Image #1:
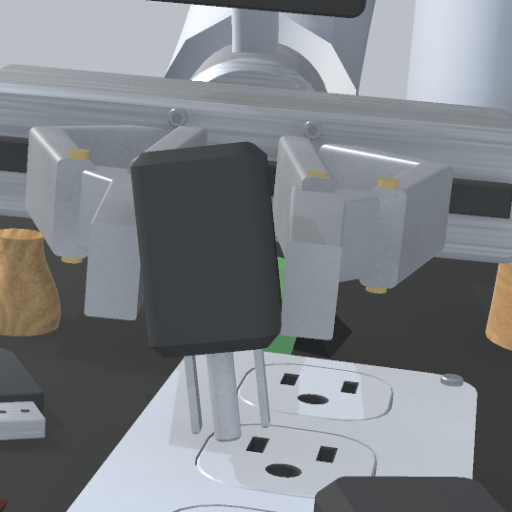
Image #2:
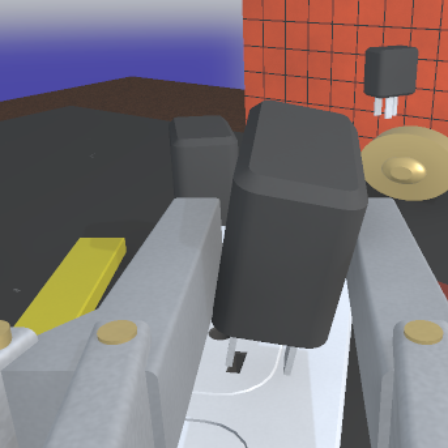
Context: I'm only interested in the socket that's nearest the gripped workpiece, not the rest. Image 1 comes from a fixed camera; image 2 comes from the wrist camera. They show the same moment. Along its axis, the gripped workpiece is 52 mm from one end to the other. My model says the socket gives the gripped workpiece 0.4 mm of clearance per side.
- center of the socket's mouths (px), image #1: x=288, y=459
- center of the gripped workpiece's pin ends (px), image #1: x=230, y=433
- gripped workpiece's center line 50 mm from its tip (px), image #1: x=201, y=157
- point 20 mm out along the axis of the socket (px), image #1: x=298, y=351
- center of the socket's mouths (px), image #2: x=215, y=346
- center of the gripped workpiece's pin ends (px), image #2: x=260, y=345
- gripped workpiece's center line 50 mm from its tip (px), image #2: x=303, y=148
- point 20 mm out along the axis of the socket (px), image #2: x=210, y=270
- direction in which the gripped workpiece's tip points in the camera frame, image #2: [-0.19, 0.83, 0.52]
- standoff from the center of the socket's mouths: 3 mm
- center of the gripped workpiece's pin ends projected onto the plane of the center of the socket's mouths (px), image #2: x=260, y=354
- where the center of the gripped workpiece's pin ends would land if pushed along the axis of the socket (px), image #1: x=228, y=447
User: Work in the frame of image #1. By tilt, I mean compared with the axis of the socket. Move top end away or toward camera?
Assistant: toward
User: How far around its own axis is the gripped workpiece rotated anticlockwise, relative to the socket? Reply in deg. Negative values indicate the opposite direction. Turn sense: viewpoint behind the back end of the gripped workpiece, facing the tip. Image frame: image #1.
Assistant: 7
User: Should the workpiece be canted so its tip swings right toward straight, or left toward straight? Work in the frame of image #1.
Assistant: Left
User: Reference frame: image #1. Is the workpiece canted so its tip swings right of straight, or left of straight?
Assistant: Right
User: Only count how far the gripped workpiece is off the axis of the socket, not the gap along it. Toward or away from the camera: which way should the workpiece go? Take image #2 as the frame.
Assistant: Away from the camera
